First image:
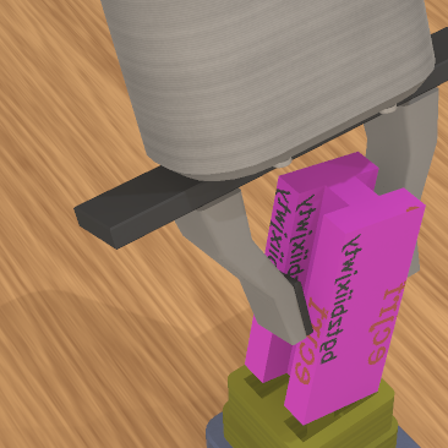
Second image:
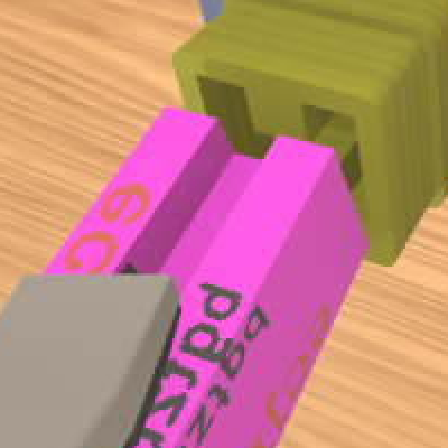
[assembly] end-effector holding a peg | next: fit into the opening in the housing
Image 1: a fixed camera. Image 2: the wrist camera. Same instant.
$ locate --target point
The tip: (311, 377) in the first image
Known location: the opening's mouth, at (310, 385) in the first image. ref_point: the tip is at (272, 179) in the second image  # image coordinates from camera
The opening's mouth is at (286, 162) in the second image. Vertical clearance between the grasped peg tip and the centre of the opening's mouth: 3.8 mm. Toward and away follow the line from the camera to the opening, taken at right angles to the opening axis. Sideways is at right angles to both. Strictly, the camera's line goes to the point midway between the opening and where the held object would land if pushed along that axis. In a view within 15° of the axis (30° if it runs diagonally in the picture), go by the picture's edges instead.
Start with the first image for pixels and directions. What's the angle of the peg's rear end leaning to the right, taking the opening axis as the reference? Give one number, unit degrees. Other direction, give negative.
8
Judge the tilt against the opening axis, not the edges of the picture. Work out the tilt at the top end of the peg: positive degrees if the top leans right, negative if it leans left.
+8°
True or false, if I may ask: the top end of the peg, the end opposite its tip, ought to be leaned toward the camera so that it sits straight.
True
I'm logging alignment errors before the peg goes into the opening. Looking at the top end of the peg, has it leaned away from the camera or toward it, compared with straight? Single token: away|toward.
away
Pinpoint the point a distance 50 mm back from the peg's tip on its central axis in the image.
(340, 243)
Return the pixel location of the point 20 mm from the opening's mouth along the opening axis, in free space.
(311, 342)
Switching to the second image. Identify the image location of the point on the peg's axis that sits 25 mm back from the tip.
(183, 331)
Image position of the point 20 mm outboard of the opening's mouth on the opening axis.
(208, 257)
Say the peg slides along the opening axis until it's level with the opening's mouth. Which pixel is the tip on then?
(285, 162)
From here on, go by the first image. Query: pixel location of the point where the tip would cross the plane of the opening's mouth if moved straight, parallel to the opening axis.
(310, 385)
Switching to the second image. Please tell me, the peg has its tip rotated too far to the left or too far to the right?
Too far to the left.
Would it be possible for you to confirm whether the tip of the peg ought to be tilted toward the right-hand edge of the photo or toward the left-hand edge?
It ought to be tilted toward the right-hand edge.
